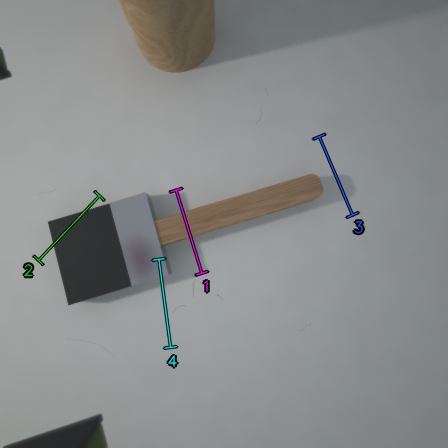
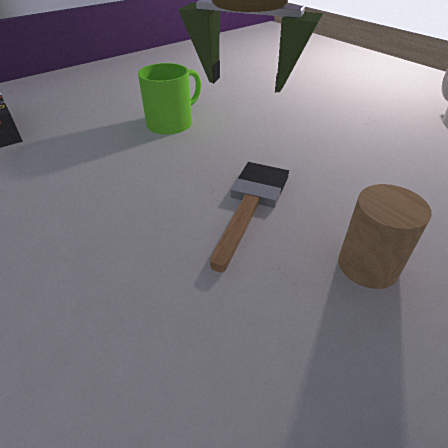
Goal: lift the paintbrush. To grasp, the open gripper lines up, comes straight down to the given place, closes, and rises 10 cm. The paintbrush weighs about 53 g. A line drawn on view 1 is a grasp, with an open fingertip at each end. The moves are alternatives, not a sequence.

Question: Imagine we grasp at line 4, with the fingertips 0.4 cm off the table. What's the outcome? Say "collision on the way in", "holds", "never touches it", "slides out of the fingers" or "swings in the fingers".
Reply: collision on the way in

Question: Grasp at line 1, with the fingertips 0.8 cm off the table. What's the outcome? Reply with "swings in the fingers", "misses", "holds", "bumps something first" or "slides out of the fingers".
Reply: holds
